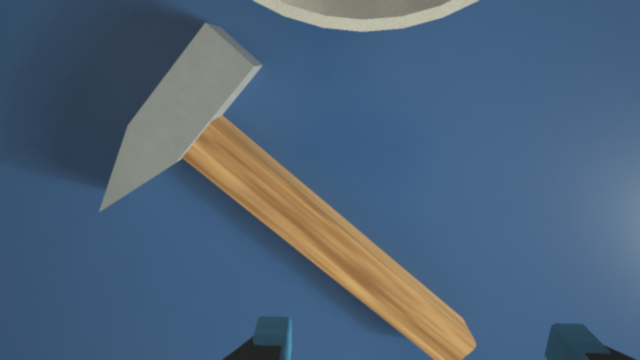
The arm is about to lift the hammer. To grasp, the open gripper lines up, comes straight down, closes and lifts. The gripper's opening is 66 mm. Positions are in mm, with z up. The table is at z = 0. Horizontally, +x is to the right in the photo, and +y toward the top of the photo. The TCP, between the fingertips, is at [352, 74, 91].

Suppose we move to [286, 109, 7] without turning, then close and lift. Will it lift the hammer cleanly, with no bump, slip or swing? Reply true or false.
false

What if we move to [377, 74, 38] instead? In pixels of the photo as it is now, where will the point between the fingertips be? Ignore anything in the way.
[450, 244]

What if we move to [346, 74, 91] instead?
[393, 336]

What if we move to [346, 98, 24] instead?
[370, 177]
